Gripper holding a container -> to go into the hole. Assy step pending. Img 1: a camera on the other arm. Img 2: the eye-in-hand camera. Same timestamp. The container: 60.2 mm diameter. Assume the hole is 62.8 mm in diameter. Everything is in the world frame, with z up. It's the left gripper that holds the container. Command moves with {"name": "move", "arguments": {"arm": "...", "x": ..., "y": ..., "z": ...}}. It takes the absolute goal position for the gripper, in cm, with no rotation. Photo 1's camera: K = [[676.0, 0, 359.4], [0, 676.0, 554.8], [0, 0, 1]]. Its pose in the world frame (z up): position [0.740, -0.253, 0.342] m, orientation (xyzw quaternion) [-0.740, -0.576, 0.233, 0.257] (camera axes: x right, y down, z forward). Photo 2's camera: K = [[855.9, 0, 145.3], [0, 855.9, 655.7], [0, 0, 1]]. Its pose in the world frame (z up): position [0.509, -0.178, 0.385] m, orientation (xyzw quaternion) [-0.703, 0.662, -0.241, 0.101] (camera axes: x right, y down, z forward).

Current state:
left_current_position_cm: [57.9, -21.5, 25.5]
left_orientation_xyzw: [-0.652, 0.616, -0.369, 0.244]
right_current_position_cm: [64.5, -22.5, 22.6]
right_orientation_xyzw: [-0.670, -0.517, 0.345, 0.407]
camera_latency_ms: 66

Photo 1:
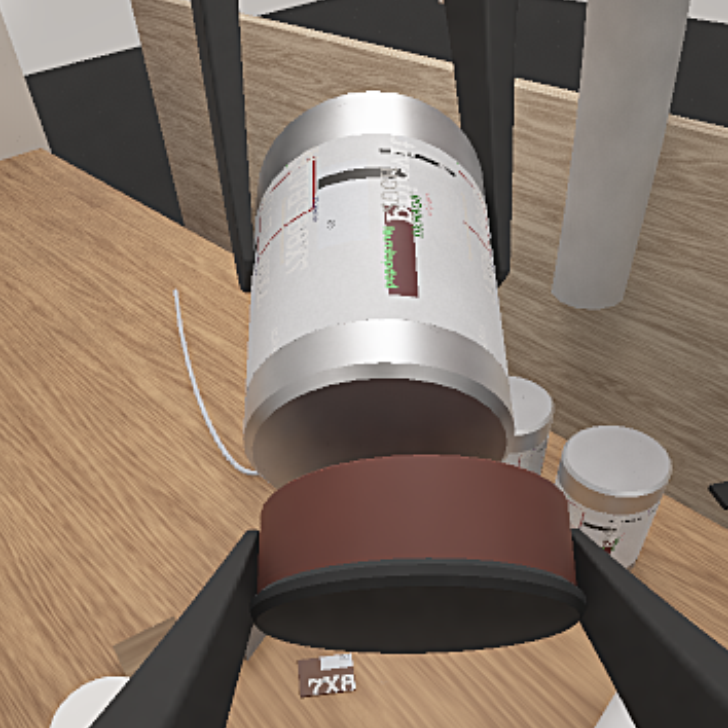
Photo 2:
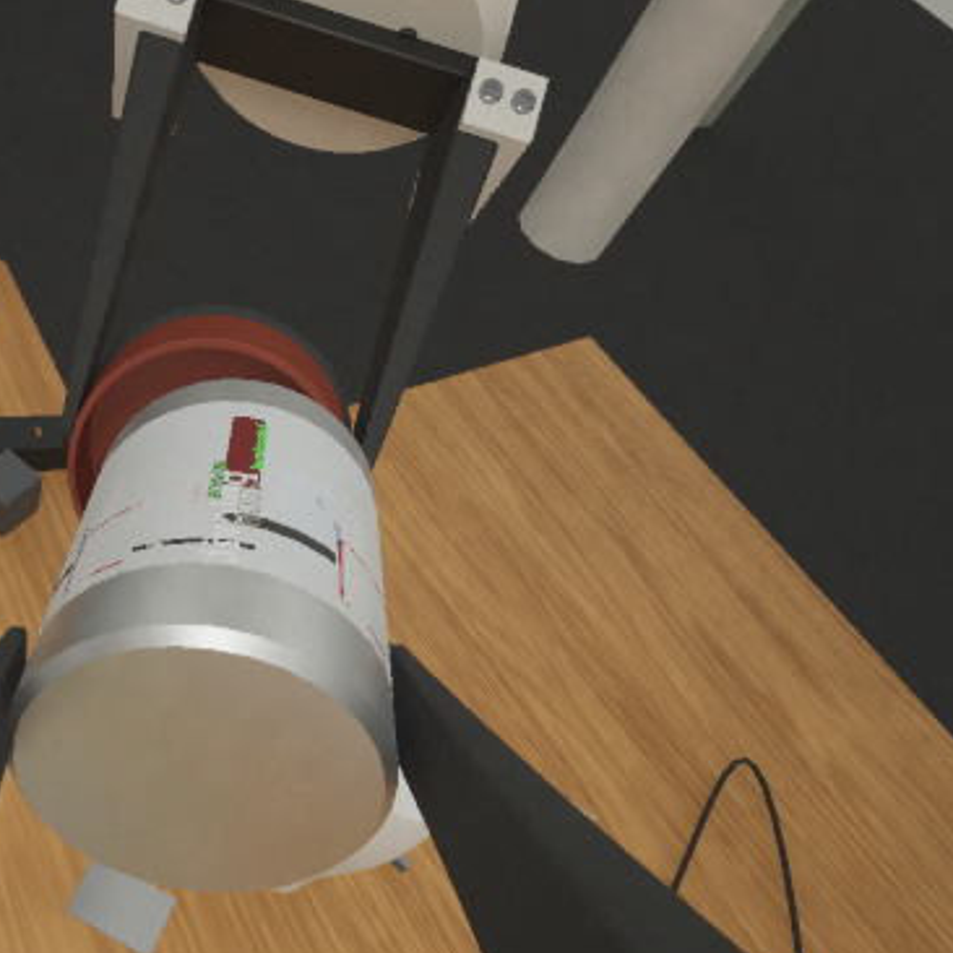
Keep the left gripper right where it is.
{"name": "move", "arguments": {"arm": "left", "x": 57.9, "y": -21.5, "z": 25.5}}
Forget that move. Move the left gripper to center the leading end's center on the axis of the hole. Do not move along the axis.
{"name": "move", "arguments": {"arm": "left", "x": 57.9, "y": -20.8, "z": 25.2}}
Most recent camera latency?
66 ms
